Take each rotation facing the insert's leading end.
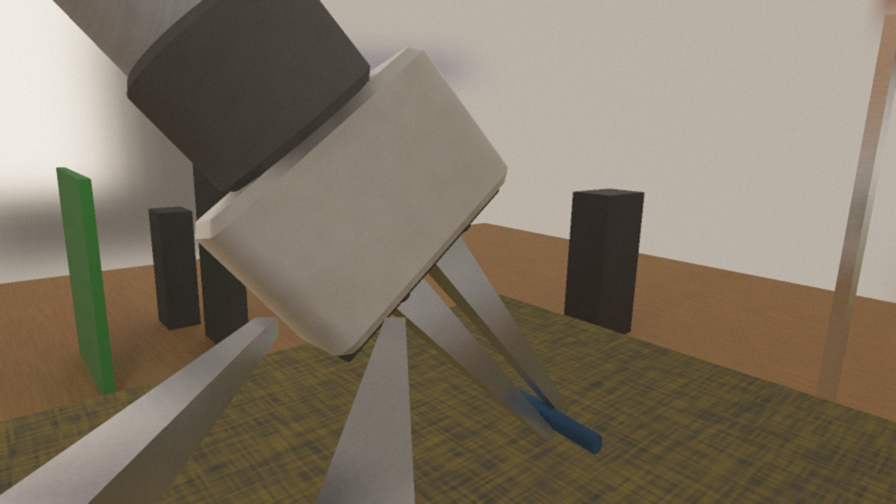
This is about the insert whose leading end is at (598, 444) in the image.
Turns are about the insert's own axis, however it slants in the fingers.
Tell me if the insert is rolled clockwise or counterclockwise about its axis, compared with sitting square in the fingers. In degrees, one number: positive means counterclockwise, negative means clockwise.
-18
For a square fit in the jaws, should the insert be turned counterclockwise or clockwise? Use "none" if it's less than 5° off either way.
counterclockwise
